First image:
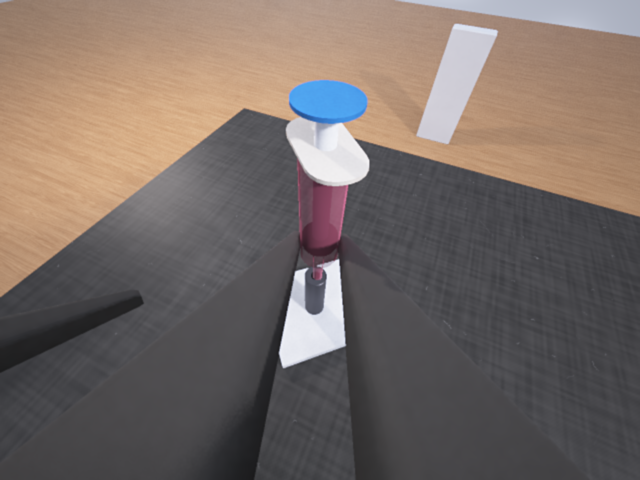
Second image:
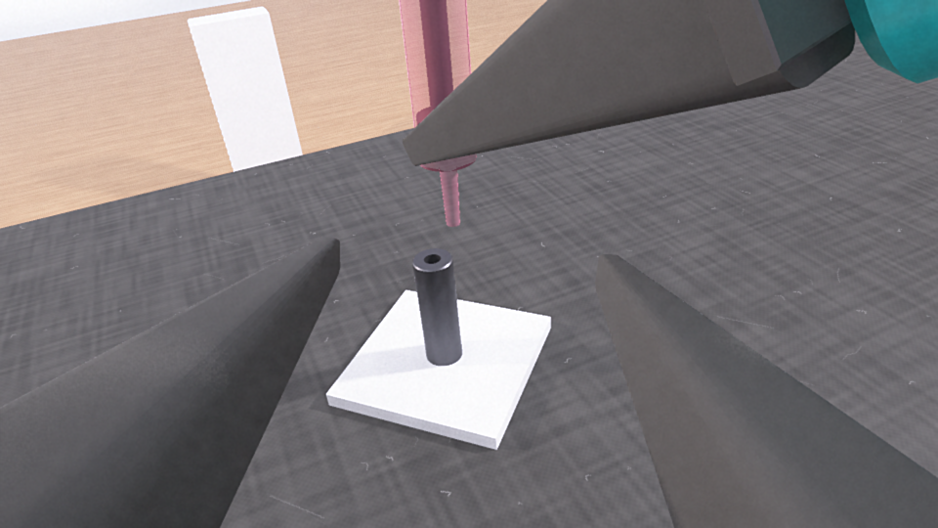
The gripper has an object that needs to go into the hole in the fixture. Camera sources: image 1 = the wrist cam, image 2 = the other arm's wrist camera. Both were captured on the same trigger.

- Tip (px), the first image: [317, 276]
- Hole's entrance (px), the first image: [315, 275]
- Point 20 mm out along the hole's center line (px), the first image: [316, 258]
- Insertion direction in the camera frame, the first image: [-0.03, 0.62, 0.79]
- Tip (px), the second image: [453, 223]
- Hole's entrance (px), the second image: [432, 259]
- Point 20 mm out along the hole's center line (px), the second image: [426, 211]
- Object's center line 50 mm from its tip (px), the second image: [439, 77]
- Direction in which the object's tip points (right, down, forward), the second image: [0.07, 0.82, 0.56]
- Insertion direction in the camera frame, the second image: [0.07, 0.82, 0.56]
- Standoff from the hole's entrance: 19 mm
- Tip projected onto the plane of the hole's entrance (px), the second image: [458, 268]
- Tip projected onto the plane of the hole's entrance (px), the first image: [316, 292]
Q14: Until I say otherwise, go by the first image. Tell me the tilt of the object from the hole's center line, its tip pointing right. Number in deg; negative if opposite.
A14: 0
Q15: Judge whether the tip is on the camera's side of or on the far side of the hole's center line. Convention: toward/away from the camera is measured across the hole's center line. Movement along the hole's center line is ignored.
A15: Camera's side
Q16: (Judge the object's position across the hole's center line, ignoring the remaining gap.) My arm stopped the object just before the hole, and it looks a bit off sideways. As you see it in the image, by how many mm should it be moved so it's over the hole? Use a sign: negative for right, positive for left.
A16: +1 mm
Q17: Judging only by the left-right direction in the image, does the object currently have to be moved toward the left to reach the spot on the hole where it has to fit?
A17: Yes
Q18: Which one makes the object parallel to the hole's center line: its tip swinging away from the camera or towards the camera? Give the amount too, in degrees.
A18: Towards, 1°
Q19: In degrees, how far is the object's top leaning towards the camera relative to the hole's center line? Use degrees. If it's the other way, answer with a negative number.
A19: 1
